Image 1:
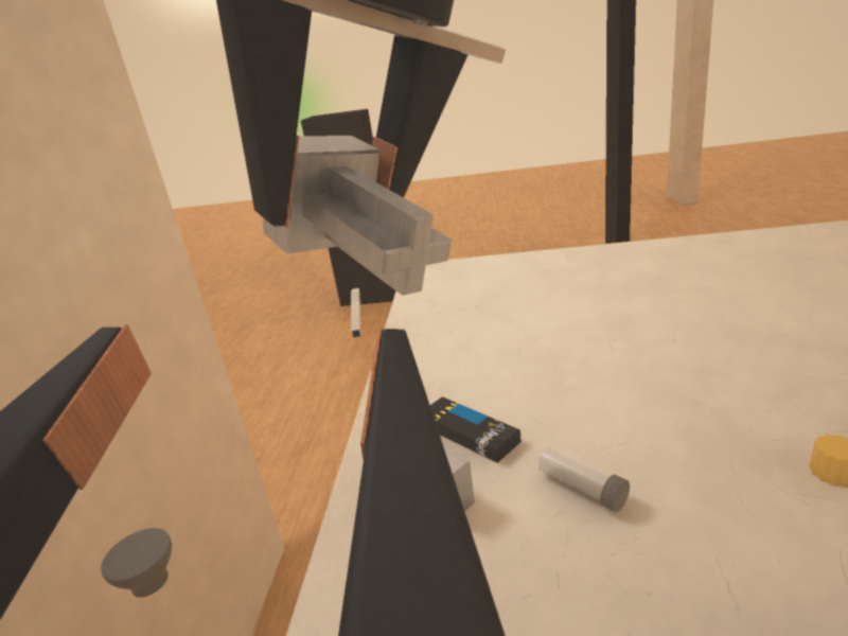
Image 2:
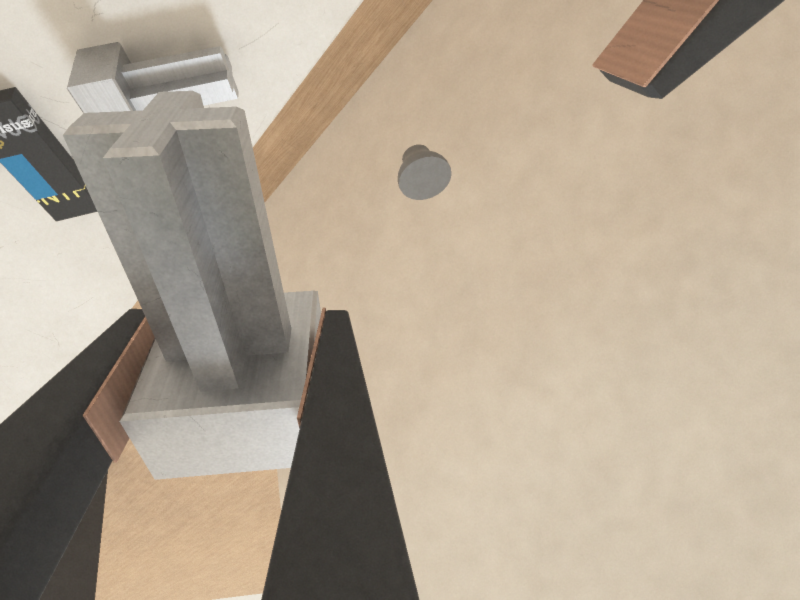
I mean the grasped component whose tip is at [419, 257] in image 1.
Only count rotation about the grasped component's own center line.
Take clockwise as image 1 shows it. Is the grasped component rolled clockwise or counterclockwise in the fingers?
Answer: counterclockwise
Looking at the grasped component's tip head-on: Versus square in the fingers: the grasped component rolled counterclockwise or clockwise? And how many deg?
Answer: 6.6 deg counterclockwise
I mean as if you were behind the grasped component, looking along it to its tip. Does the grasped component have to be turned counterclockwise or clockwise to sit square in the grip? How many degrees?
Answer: 6.6 deg counterclockwise
